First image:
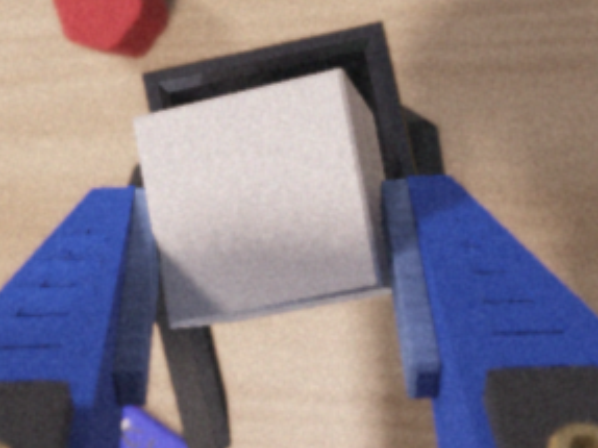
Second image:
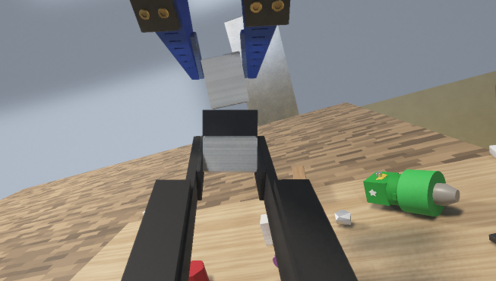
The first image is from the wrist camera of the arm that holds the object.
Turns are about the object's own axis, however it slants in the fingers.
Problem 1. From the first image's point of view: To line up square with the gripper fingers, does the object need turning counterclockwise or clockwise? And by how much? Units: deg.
9° clockwise
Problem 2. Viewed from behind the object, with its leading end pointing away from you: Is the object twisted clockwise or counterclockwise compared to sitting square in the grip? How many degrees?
9° counterclockwise
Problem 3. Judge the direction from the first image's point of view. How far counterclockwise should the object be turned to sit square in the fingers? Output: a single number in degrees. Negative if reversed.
-9
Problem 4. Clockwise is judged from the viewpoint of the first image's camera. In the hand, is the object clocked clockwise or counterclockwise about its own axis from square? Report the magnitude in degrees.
9° counterclockwise
